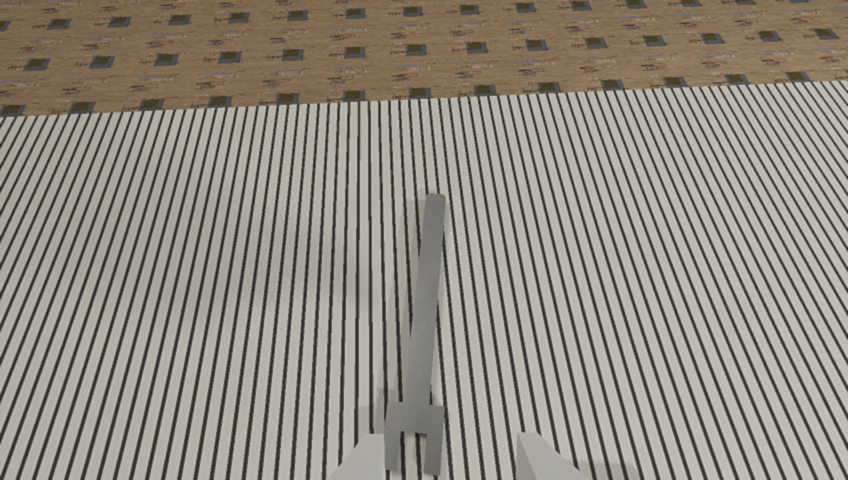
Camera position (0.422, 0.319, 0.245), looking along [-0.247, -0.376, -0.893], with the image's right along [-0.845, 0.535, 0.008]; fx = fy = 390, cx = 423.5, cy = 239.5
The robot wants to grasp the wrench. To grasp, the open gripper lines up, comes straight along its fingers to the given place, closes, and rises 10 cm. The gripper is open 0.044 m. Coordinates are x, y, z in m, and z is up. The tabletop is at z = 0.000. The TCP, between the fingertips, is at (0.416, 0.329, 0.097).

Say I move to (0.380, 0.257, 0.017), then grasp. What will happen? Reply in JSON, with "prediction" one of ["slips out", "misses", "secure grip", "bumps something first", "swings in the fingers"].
{"prediction": "misses"}
